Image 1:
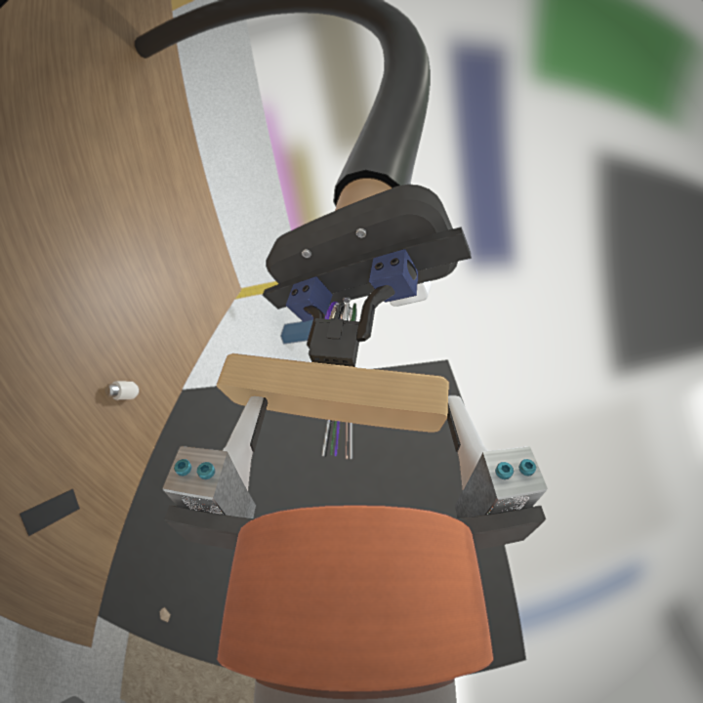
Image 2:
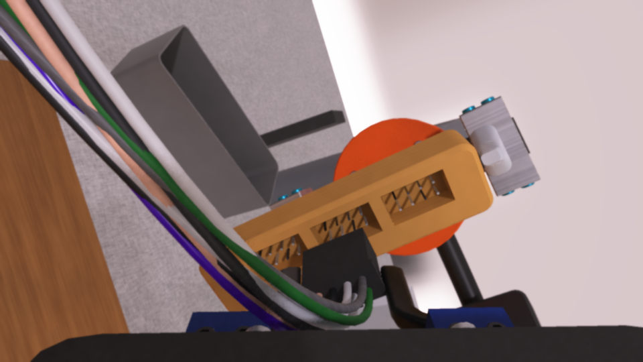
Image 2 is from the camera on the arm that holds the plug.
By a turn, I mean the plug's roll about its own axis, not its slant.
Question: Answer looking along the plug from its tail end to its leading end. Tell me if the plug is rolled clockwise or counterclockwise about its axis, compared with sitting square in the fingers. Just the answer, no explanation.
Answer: counterclockwise
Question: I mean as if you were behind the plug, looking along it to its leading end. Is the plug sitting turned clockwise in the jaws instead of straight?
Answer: no
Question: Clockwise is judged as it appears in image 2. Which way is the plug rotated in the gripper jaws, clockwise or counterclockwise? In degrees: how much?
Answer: counterclockwise, 25°
